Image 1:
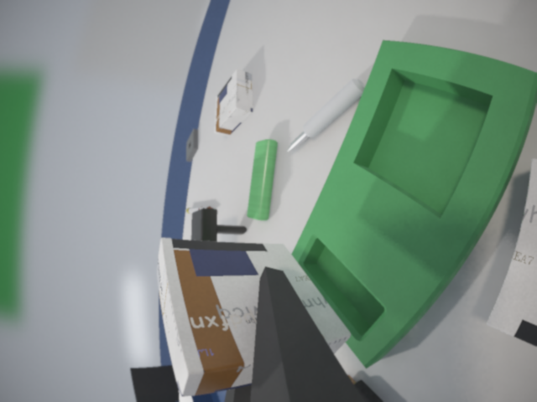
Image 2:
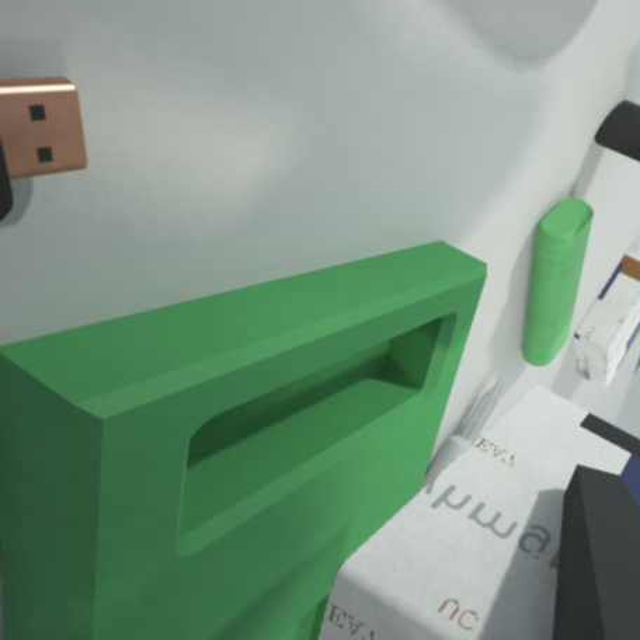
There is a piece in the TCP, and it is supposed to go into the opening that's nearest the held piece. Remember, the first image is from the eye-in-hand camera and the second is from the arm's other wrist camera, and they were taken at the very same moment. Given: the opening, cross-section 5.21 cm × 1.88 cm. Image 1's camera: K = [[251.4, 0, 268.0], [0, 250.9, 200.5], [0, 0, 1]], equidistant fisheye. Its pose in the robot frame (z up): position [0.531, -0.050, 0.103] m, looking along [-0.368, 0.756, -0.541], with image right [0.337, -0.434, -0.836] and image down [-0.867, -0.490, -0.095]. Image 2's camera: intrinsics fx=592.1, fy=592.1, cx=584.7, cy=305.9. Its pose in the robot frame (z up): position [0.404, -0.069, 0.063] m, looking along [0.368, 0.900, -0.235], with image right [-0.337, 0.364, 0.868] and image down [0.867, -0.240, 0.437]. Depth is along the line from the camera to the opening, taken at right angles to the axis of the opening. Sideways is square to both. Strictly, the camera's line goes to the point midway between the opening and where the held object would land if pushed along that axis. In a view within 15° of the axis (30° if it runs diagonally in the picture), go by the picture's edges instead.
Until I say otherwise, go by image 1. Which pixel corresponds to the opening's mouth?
(336, 284)

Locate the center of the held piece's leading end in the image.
(303, 298)

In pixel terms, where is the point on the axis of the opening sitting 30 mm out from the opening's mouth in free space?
(284, 293)

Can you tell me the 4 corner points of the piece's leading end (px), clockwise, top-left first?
(282, 242), (352, 334), (326, 362), (269, 272)

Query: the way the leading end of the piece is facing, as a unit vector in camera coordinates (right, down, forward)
[0.85, 0.11, 0.52]

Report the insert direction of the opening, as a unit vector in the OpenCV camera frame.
[0.84, 0.09, 0.54]

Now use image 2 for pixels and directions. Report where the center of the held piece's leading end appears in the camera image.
(449, 496)

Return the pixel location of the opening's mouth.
(347, 409)

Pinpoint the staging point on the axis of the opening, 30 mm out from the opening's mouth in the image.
(500, 504)

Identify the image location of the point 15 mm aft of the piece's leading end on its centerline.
(536, 548)

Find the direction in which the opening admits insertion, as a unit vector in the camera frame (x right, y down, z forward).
[-0.87, -0.44, 0.23]

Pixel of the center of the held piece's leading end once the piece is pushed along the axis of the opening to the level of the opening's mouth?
(328, 420)

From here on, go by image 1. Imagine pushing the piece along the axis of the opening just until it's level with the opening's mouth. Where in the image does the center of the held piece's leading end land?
(341, 290)

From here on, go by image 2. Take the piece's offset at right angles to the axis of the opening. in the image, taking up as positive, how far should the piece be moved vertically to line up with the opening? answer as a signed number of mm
+3 mm

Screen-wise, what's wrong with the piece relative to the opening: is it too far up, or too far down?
It's too far down on the screen.

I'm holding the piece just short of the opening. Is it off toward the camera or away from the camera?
It's off toward the camera.

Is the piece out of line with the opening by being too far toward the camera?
Yes

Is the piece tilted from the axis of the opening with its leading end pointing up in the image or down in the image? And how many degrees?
Down, 1°

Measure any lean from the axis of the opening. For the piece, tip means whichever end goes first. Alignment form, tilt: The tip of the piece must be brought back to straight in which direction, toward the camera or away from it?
The tip must be brought back 2° away from the camera.

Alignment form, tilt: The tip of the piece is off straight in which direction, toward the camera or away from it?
The tip is off straight by 2° toward the camera.

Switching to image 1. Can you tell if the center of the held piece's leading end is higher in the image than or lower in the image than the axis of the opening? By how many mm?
Lower, 3 mm

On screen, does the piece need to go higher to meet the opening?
Yes
